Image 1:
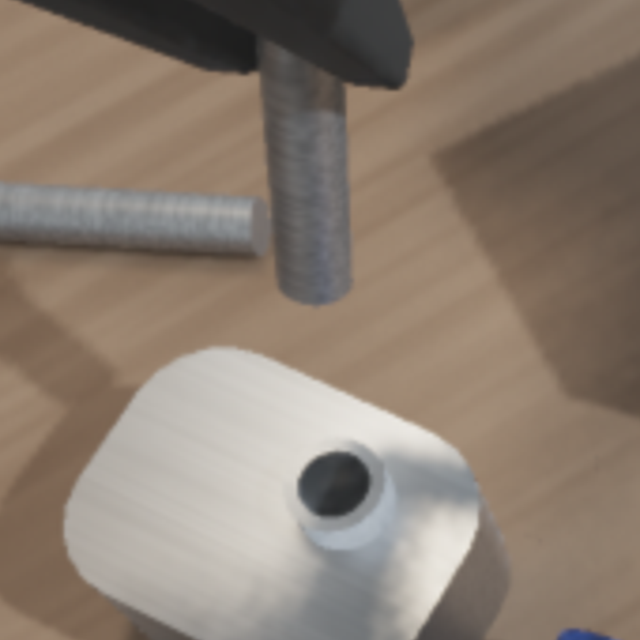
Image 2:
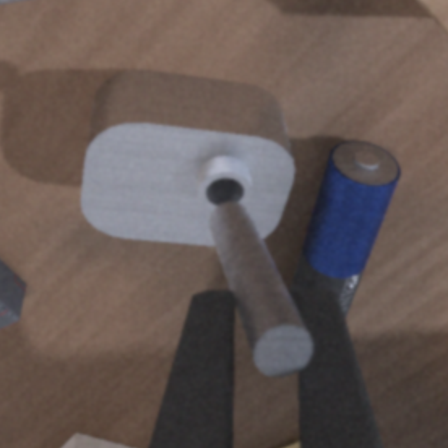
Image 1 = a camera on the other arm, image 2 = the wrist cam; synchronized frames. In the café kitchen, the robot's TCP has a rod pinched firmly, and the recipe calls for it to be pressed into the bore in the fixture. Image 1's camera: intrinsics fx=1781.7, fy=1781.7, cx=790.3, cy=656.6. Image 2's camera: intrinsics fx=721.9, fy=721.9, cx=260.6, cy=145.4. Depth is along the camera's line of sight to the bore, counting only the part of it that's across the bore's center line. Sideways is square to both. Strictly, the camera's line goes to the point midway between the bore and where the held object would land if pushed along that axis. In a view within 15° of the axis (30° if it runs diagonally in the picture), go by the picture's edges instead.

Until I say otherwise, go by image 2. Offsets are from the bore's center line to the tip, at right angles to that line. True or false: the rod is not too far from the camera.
True

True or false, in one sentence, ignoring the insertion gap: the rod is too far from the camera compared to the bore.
False, it is not too far from the camera.

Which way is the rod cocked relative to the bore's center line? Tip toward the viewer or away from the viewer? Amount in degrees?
Away, 20°

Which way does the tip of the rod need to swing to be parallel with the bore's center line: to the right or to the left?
Right
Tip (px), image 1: (314, 280)
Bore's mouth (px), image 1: (333, 484)
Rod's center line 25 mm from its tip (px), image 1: (302, 79)
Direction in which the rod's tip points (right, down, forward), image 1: [-0.16, 0.59, 0.79]
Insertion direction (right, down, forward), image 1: [0.03, 0.33, 0.95]
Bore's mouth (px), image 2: (224, 192)
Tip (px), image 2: (229, 221)
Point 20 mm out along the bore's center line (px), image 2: (231, 260)
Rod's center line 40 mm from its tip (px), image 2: (281, 345)
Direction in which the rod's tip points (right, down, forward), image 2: [-0.21, -0.31, 0.93]
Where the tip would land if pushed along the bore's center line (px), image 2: (222, 144)
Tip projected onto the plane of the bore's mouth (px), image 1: (369, 381)

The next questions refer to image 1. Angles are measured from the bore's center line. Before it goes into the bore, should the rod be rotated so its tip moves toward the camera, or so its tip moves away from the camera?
It should be rotated so its tip moves away from the camera.

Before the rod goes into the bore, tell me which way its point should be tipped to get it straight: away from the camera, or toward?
Away
